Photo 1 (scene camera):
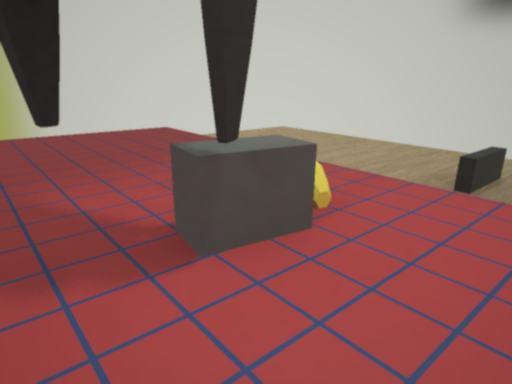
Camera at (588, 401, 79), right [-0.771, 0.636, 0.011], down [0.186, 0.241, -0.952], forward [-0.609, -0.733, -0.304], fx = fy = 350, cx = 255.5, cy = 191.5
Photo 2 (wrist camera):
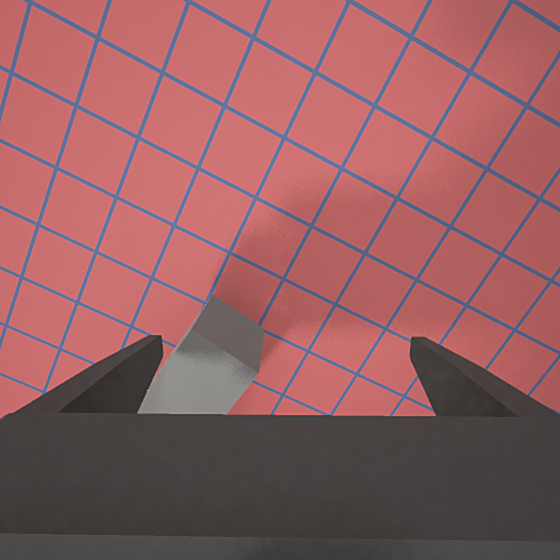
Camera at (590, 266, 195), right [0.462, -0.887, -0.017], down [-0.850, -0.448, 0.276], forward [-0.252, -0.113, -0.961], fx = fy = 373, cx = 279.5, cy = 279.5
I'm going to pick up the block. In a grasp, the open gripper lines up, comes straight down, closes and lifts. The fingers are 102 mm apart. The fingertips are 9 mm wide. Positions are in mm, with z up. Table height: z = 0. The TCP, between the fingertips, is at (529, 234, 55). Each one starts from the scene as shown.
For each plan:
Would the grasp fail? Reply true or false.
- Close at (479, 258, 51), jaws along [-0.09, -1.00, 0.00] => true
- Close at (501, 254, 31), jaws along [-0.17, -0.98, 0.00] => false
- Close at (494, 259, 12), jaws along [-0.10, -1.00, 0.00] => false
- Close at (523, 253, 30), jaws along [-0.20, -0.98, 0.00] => true
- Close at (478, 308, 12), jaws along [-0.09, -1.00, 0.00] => true
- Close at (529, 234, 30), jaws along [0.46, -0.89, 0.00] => true
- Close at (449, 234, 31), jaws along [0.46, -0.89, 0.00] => true
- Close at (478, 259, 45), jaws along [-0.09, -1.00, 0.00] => false
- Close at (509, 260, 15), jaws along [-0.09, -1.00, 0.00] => false
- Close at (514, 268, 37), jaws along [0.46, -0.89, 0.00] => true
